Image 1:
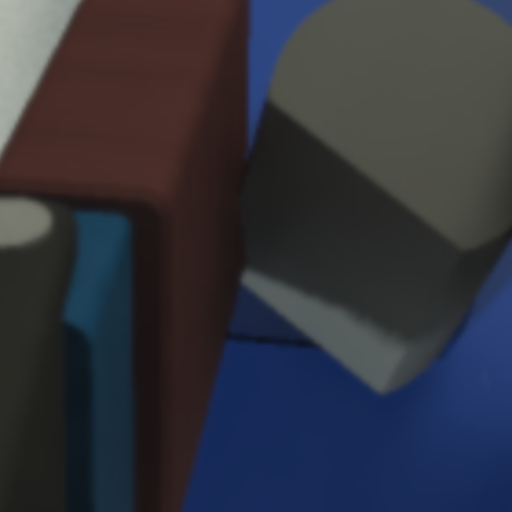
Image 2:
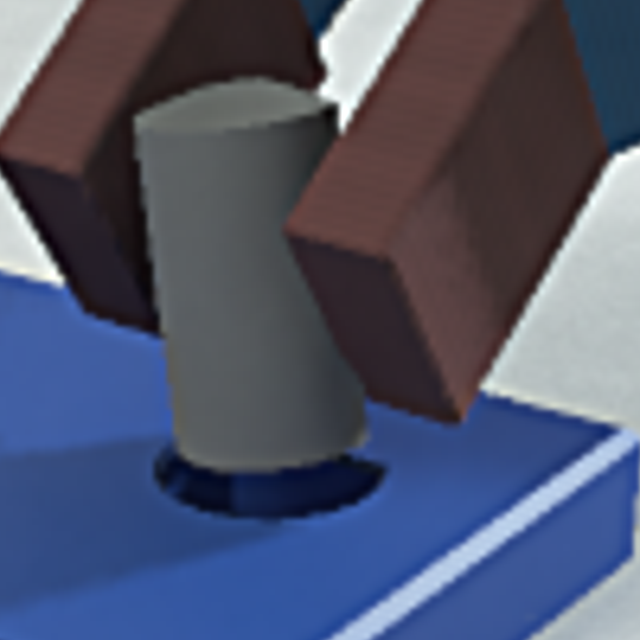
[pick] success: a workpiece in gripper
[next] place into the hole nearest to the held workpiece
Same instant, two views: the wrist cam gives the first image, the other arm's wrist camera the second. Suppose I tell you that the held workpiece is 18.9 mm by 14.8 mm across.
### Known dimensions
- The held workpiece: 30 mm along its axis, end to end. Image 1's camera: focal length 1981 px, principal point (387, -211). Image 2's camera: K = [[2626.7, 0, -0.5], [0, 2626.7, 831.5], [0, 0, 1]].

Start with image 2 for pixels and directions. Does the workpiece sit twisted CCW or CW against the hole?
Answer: It sits twisted 32° CW.
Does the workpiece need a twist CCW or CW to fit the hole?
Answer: It needs a 32° twist CCW.
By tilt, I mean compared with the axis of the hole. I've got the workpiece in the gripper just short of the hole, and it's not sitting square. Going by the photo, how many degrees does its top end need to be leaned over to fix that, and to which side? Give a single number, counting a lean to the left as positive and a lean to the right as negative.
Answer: -7°
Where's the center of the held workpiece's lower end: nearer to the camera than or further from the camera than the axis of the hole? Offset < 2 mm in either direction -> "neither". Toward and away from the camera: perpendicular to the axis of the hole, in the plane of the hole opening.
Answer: neither
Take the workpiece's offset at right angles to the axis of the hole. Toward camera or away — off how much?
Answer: 1.6 mm away from the camera.
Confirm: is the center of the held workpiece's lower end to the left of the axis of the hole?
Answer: no
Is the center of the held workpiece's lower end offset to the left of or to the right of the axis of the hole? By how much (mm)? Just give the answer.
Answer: 0.8 mm right
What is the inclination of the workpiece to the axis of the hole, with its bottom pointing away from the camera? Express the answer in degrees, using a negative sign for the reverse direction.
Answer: -5
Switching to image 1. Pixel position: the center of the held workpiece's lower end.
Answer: (342, 275)
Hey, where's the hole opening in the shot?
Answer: (341, 266)
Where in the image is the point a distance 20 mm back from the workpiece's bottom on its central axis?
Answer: (387, 174)
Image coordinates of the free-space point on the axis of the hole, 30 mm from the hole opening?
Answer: (343, 97)
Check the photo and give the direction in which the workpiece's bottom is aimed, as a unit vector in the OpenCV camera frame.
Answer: [-0.17, 0.54, 0.82]
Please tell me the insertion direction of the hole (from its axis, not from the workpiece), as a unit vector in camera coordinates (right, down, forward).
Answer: [-0.02, 0.57, 0.82]
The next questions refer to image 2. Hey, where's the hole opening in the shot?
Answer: (269, 468)
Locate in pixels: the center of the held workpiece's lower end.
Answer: (278, 433)
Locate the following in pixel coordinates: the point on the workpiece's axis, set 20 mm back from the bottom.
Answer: (255, 218)
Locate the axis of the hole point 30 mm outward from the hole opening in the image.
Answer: (275, 147)
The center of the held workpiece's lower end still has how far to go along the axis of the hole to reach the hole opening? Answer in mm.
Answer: 2.8 mm
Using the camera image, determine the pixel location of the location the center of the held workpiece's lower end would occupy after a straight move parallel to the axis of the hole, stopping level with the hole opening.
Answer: (278, 461)
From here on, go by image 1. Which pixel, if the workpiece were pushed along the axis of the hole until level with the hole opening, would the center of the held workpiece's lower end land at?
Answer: (342, 288)
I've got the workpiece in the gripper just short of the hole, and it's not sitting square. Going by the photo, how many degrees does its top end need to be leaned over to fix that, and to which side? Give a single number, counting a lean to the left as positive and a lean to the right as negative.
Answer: 9°
